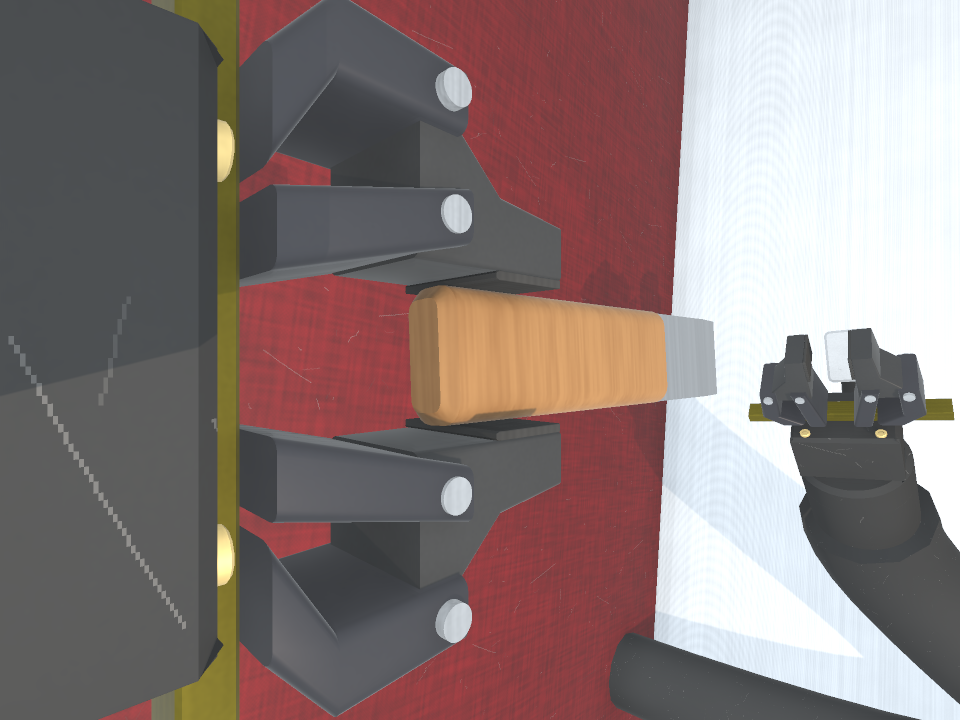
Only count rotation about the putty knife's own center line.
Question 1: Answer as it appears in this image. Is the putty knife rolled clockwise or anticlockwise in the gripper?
Anticlockwise
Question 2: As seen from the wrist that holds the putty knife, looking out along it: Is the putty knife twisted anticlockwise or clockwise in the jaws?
Anticlockwise
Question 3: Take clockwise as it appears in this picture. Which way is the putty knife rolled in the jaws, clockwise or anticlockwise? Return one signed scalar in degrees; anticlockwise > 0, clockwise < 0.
3.1
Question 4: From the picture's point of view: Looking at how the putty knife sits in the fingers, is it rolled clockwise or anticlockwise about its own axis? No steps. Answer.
Anticlockwise
